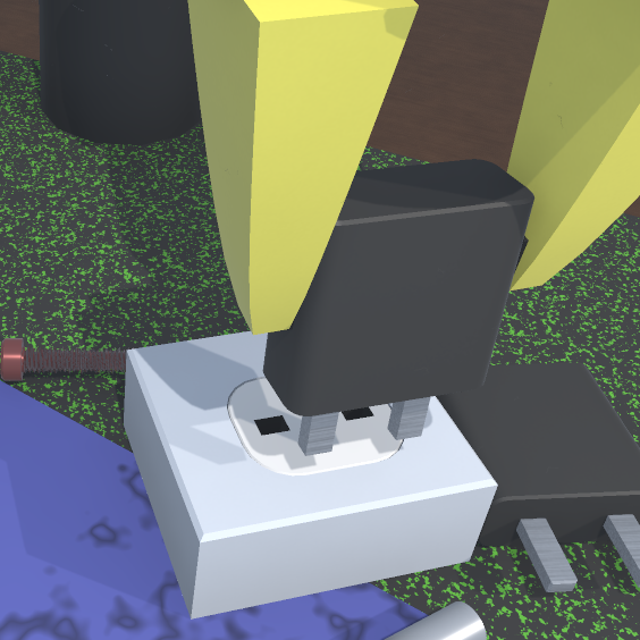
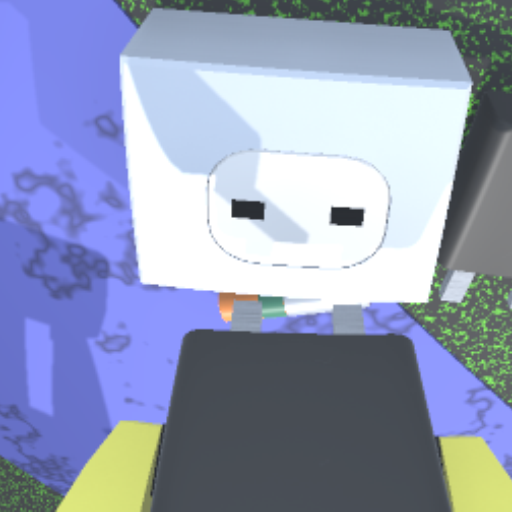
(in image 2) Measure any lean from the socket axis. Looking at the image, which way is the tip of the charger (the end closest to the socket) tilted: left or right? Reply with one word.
left
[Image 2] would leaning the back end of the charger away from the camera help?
yes
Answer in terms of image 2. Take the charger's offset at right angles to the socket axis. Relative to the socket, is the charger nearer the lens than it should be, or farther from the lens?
Farther
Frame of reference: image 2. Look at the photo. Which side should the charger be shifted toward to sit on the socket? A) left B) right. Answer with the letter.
A
